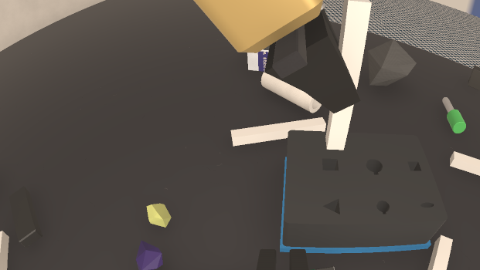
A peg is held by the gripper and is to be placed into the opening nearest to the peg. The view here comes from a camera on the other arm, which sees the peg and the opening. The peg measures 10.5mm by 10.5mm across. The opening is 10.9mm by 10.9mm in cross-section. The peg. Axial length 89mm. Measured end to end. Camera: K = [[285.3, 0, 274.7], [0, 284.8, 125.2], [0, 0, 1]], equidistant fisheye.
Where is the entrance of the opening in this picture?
[330, 164]
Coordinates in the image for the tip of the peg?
[334, 143]
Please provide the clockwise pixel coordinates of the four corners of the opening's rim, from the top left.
[322, 158], [337, 158], [338, 170], [322, 170]
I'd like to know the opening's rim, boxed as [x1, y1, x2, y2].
[322, 158, 338, 170]
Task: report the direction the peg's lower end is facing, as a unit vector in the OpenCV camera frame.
[0.00, 0.76, 0.65]
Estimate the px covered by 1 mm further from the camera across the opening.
1.1
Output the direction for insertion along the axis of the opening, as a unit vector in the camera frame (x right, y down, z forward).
[0.00, 0.76, 0.65]
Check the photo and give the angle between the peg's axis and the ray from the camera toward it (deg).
47.1
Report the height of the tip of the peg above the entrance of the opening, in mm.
24.0
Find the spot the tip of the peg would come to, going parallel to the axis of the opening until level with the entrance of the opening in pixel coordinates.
[329, 169]
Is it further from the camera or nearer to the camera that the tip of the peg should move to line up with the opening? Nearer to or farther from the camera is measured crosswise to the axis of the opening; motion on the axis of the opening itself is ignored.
further
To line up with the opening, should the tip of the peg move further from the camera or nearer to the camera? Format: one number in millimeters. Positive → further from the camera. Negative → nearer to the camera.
4.5
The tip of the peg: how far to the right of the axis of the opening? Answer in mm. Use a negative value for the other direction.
0.0
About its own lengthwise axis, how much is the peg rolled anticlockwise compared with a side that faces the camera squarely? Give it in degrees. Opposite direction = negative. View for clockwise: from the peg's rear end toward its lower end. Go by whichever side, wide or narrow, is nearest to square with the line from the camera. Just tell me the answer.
12.8
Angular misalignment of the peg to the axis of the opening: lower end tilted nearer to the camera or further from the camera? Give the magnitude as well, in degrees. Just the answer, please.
0.0°
